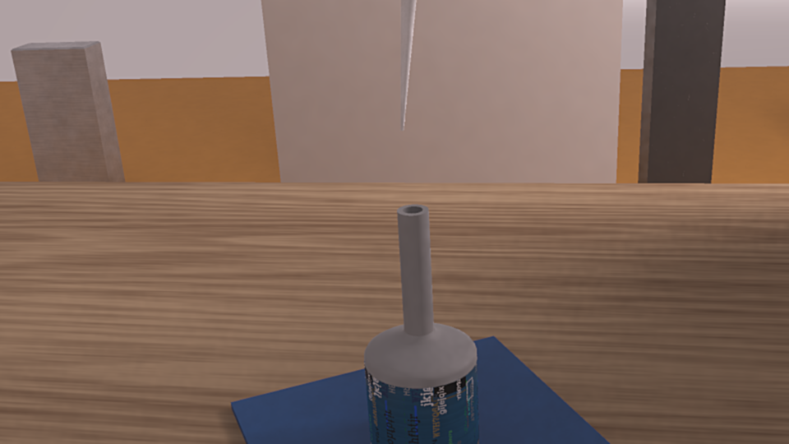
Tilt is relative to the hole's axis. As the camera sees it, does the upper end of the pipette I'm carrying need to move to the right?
No
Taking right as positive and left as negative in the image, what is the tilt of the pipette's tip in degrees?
-6°
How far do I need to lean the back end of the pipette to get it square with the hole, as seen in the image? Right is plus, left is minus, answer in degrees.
-6°
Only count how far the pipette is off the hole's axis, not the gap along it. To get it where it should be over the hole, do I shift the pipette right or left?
right
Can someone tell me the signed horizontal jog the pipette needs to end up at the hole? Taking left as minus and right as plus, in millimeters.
+2.6 mm
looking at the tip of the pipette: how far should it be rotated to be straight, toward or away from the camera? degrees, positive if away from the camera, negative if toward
+9°
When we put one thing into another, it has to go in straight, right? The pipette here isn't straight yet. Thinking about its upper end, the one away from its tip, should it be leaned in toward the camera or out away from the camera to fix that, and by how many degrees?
In toward the camera, 9 degrees.
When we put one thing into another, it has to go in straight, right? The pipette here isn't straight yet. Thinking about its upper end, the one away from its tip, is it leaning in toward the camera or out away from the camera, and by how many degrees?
Out away from the camera, 9 degrees.
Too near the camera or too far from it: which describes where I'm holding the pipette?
Too near the camera.
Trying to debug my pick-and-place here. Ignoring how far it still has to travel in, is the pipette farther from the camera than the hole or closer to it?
Closer
